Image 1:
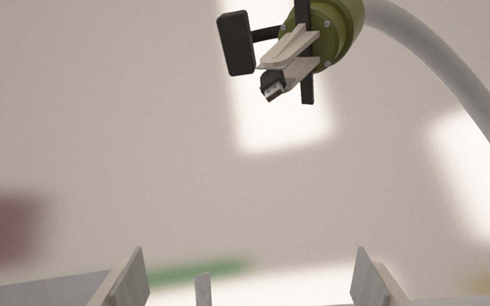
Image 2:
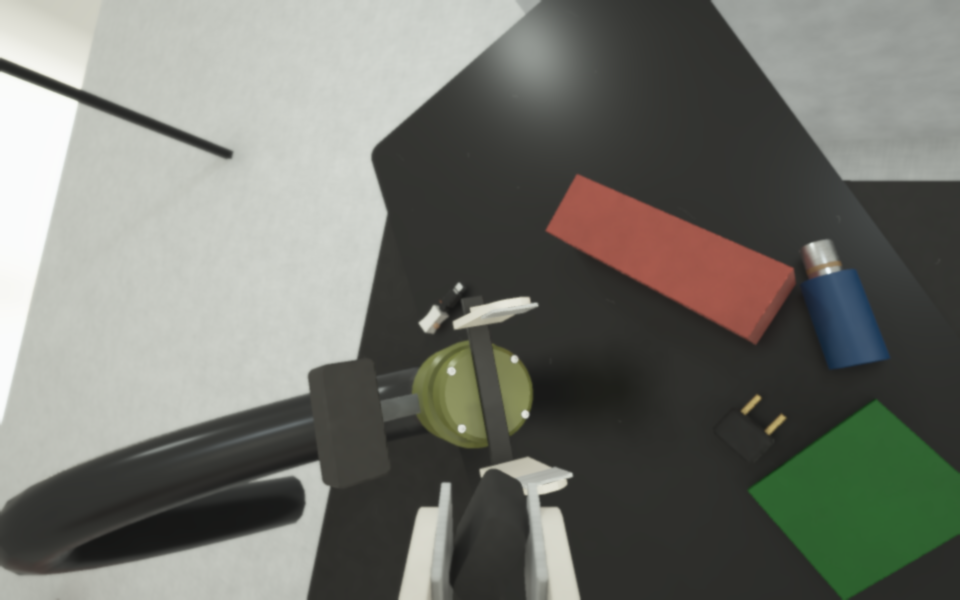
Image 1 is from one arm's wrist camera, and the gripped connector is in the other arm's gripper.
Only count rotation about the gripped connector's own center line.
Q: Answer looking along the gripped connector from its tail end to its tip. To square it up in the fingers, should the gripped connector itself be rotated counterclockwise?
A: Yes

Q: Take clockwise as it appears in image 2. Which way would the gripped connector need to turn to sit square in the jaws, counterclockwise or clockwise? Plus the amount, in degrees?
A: Counterclockwise, 27 deg
